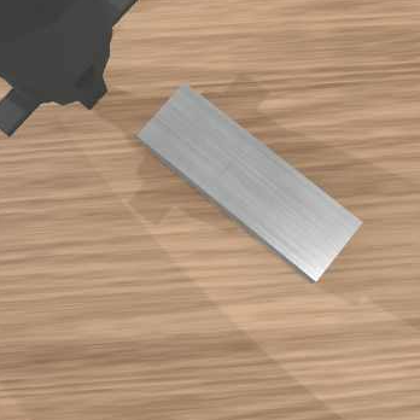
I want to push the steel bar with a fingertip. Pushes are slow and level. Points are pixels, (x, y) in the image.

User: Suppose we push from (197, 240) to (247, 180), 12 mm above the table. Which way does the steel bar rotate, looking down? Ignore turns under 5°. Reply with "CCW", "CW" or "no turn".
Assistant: no turn
